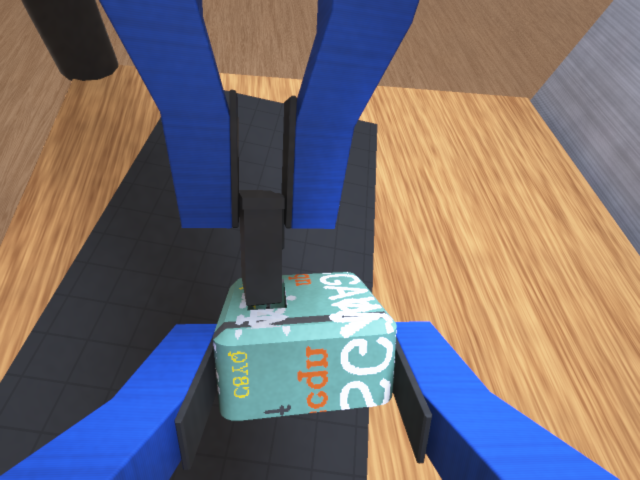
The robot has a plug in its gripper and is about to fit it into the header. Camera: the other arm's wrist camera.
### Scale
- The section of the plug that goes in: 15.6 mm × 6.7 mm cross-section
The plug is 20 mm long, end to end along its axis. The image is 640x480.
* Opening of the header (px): (267, 292)
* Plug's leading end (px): (259, 290)
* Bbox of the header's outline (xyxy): [247, 278, 287, 310]
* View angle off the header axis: 68°
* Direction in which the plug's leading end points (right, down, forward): [-0.03, 0.97, 0.23]
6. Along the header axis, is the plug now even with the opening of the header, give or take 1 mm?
Yes
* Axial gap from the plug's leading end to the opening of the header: 1 mm
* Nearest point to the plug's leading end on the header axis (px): (267, 289)
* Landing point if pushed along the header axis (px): (259, 292)
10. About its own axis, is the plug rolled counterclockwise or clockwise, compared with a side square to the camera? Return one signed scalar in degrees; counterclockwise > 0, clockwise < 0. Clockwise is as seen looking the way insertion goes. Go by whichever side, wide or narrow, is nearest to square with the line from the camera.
6
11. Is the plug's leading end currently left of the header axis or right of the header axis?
Left
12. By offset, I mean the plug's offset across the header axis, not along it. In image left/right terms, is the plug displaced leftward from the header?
Yes
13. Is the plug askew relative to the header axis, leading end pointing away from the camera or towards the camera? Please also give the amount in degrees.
Away, 1°
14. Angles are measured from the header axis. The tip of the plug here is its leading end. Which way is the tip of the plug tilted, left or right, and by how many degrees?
Left, 2 degrees
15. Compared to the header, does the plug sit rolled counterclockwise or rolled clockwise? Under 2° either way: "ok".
Counterclockwise
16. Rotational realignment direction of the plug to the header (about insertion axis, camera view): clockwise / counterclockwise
clockwise
